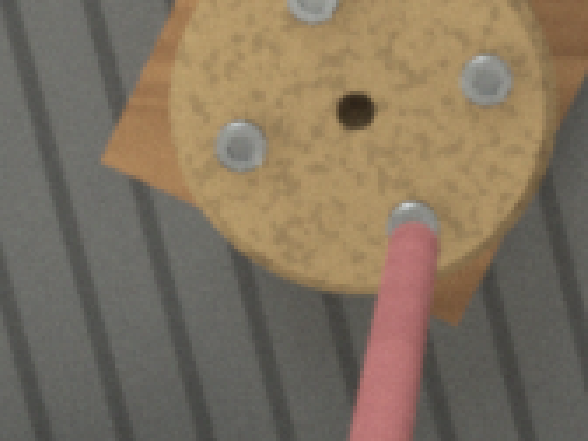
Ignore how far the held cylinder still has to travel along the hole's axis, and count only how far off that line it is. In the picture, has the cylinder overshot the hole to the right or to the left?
It has overshot to the right.
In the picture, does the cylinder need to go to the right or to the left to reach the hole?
It needs to go to the left.
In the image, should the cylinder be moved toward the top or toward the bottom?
Bottom
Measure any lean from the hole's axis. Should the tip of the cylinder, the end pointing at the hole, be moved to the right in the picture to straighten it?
No
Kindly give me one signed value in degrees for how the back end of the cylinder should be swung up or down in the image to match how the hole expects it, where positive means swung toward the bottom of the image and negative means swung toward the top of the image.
-10°
